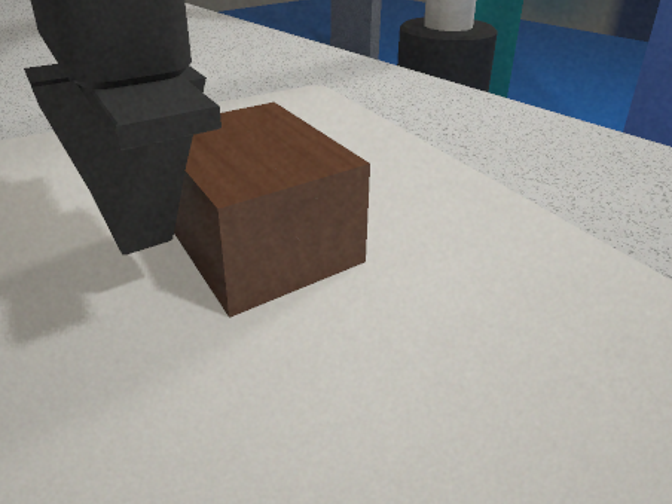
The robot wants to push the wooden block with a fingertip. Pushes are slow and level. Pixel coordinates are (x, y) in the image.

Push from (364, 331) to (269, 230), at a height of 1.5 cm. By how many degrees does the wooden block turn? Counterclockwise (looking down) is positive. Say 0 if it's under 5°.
0
